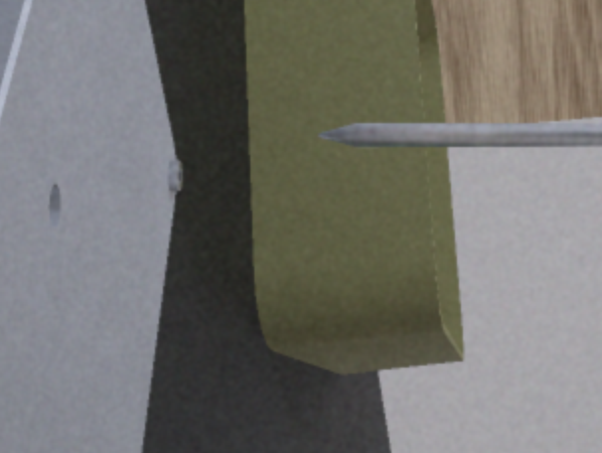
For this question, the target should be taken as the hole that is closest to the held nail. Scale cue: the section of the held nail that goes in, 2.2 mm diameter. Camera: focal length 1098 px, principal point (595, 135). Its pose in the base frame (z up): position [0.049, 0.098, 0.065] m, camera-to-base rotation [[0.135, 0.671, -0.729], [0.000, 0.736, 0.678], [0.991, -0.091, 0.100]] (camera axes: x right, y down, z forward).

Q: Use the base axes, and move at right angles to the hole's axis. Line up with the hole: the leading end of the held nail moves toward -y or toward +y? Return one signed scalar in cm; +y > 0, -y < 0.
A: 0.67
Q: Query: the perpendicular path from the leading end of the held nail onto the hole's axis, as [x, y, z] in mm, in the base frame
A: [1.7, 6.7, -0.9]
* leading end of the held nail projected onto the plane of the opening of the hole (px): (44, 135)
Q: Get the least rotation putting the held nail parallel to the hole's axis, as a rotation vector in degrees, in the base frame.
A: [0, 0, 0]
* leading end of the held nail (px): (318, 135)
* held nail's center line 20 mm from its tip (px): (541, 135)
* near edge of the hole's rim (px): (49, 206)
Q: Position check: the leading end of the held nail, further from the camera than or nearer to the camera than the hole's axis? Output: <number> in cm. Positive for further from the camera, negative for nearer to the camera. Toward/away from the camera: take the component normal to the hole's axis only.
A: -0.35
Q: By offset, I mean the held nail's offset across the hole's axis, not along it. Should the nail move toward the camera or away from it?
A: away
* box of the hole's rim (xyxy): [49, 184, 60, 227]
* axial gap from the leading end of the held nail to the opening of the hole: 2.25 cm
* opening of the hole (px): (55, 205)
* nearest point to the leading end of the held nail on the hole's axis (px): (320, 202)
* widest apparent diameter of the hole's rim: 44 px
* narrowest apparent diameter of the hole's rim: 12 px
